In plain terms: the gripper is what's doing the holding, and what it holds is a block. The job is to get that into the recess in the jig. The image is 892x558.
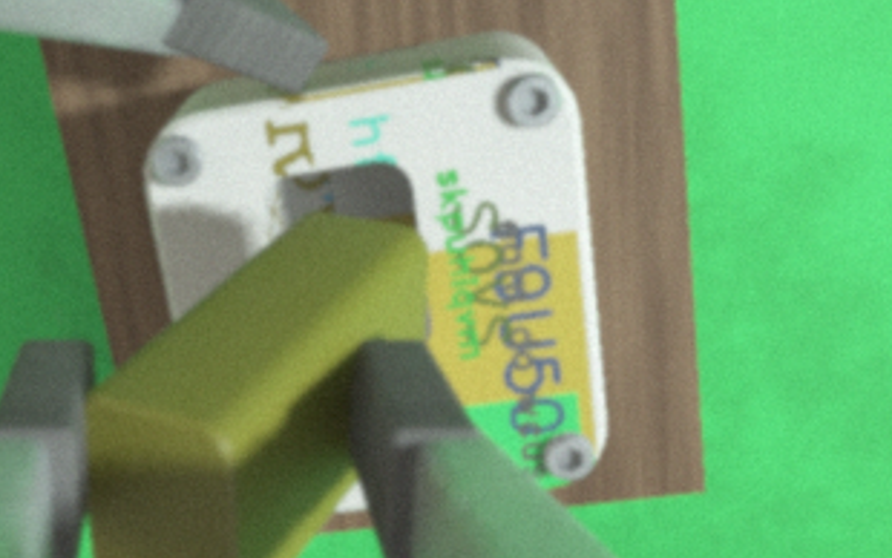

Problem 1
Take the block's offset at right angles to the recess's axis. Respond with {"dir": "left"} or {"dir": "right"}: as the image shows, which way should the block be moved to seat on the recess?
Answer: {"dir": "left"}

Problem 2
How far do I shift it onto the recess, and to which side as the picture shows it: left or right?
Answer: 2 mm to the left

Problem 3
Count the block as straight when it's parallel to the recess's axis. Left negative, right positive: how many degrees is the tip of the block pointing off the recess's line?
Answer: 22°

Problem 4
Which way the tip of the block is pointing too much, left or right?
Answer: It points too much to the right.

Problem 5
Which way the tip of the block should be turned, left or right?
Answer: It should be turned to the left.

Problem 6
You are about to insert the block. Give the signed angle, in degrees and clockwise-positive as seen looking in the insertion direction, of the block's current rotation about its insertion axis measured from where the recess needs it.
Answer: +11°

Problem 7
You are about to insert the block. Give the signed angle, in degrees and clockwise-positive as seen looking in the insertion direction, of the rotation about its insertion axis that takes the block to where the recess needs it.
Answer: -11°

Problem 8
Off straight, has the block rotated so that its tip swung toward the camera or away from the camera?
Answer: Toward the camera
